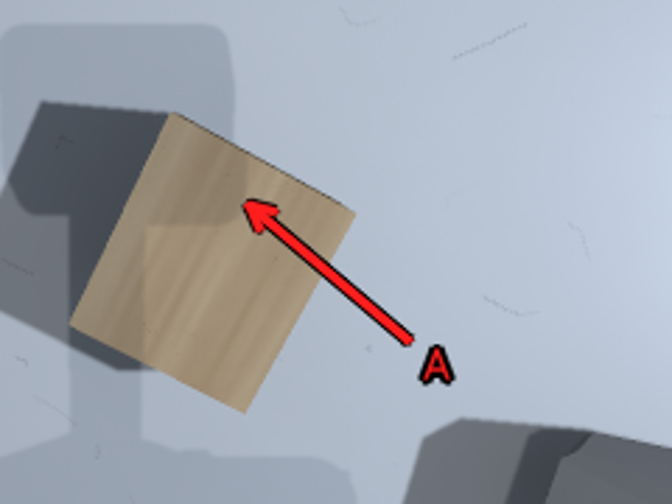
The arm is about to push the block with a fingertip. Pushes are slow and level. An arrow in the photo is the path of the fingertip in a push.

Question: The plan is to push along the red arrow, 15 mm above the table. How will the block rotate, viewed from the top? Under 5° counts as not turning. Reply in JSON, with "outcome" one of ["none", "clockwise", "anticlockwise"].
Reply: {"outcome": "anticlockwise"}
